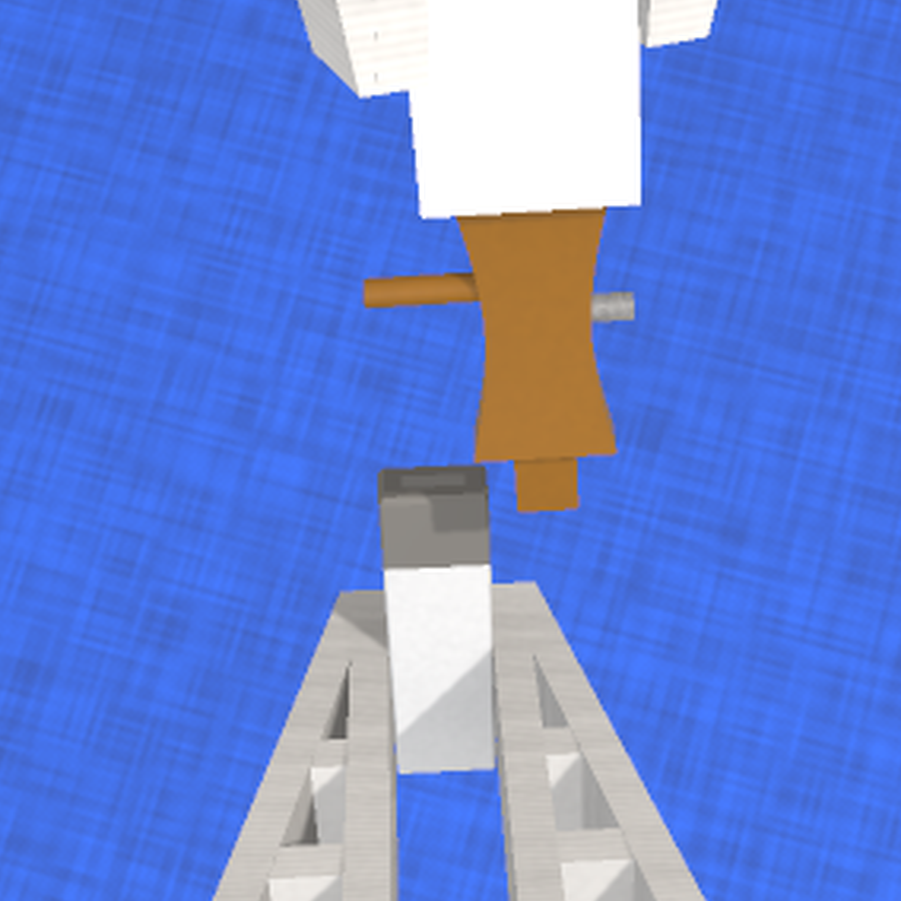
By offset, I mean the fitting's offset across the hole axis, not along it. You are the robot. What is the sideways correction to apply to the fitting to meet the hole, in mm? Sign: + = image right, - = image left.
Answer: -7 mm

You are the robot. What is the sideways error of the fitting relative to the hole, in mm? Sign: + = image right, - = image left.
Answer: +7 mm

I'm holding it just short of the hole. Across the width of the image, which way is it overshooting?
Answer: To the right.

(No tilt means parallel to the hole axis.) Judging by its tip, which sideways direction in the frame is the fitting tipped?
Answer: Right

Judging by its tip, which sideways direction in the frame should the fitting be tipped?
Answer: Left

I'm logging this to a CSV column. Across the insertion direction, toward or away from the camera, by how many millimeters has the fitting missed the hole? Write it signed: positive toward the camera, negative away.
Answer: 9

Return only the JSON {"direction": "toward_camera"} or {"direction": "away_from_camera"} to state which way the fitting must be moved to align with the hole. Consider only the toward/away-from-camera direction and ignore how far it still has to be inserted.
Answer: {"direction": "away_from_camera"}

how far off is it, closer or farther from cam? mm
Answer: closer, 9 mm
